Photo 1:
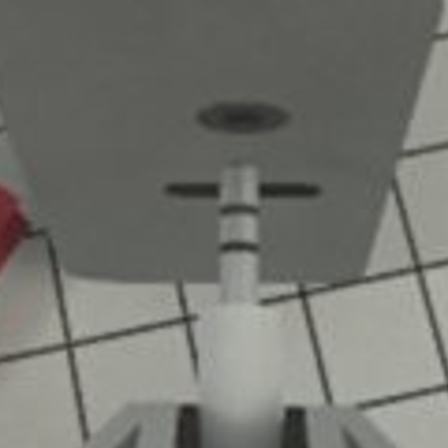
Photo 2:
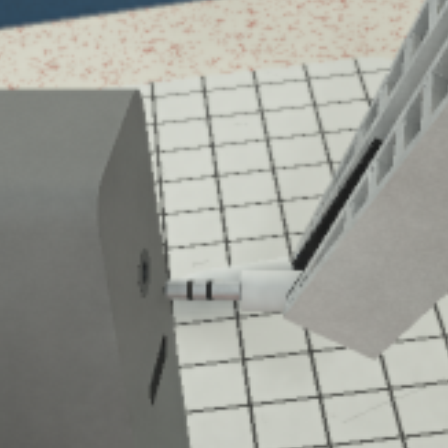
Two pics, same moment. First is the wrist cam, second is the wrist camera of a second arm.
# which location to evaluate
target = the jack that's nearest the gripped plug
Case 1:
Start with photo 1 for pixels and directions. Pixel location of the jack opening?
(242, 118)
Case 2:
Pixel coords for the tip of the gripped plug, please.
(238, 165)
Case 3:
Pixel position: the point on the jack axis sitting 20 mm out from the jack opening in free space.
(242, 333)
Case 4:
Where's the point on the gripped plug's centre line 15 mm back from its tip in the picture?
(239, 324)
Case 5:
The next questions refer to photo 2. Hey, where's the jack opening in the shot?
(144, 272)
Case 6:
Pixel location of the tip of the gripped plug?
(165, 289)
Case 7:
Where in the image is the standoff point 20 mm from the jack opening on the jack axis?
(255, 274)
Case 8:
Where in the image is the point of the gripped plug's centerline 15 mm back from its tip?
(248, 290)
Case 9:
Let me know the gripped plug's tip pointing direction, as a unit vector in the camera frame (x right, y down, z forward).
[-0.98, 0.00, 0.18]
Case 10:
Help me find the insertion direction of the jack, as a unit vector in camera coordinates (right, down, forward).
[-0.98, -0.01, 0.18]
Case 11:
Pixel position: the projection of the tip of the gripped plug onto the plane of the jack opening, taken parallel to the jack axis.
(146, 289)
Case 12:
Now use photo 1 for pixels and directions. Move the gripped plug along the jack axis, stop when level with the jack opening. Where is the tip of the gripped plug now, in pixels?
(238, 130)
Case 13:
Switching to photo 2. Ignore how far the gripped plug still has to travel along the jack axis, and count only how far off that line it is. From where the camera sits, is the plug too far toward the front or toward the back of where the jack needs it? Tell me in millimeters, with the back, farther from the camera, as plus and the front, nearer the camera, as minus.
+1.8 mm
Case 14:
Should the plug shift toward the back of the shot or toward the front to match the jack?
Toward the front
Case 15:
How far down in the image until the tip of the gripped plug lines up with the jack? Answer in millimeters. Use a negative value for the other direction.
-3.0
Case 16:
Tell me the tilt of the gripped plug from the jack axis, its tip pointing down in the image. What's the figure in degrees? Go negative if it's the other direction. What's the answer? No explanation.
1
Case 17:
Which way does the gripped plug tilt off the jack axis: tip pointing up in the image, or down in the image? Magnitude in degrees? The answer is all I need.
1° down
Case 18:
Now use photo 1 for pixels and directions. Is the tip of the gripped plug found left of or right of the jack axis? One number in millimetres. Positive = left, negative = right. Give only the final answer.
0.4
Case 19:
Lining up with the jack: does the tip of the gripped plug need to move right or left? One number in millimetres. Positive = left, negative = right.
-0.4
